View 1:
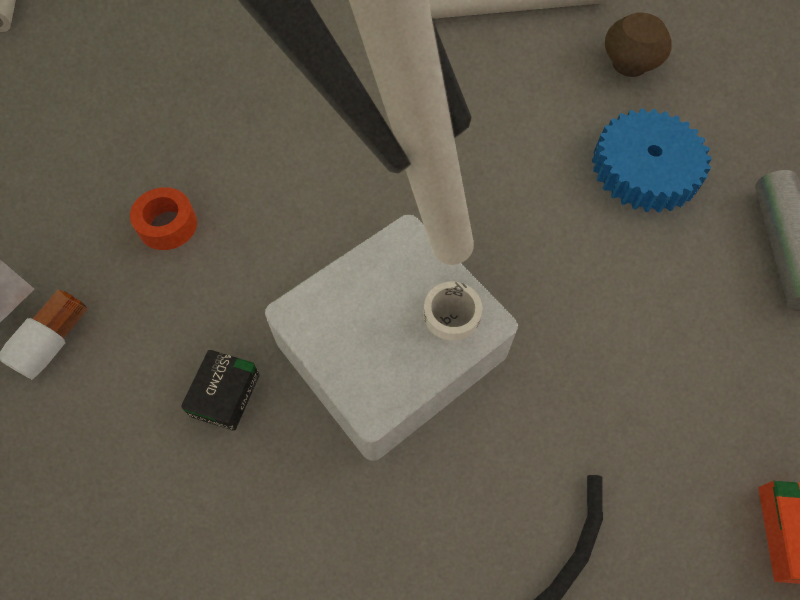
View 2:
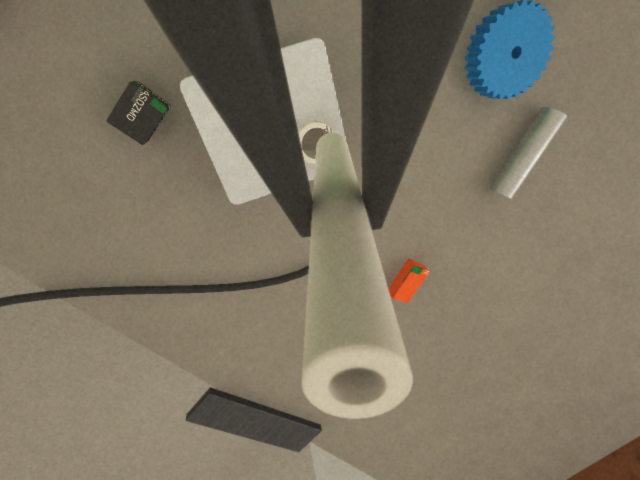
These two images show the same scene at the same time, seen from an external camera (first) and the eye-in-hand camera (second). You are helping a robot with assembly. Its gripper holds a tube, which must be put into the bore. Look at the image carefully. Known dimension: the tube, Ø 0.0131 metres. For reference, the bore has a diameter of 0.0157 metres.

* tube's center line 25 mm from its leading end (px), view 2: [333, 167]
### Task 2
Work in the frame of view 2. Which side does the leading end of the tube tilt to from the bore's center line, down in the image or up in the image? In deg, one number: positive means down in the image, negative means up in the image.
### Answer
-2
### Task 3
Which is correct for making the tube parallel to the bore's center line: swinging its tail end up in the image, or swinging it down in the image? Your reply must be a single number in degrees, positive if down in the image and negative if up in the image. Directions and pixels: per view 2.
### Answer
-2
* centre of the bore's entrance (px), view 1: [453, 307]
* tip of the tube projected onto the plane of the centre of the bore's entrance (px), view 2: [314, 134]
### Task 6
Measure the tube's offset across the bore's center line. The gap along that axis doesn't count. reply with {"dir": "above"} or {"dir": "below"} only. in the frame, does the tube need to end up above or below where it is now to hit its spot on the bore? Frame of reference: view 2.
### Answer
{"dir": "below"}
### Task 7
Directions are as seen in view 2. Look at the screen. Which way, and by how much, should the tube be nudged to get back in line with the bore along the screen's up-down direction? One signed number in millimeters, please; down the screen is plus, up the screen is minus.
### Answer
+4.7 mm
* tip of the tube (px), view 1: [452, 245]
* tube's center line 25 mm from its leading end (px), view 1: [443, 208]
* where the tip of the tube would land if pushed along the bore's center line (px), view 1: [445, 297]
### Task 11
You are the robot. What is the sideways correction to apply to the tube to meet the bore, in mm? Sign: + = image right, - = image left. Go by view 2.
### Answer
+0.9 mm
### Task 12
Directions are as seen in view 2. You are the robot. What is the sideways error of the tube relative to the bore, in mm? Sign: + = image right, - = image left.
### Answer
-0.9 mm
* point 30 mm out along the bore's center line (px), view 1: [460, 264]
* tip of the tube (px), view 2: [332, 148]
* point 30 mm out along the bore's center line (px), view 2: [330, 157]
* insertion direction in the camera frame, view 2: [-0.21, -0.45, 0.87]
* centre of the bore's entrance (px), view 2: [316, 143]
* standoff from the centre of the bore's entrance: 35.2 mm
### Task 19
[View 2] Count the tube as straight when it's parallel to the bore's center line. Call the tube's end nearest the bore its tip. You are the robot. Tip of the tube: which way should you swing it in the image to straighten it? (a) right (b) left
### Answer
b
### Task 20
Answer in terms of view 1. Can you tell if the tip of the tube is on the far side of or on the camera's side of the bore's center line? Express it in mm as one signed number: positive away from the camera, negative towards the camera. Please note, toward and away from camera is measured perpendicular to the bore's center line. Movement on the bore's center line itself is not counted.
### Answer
+3.4
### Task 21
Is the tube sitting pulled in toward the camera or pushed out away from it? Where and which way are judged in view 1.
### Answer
Pushed out away from the camera, 3.4 mm.
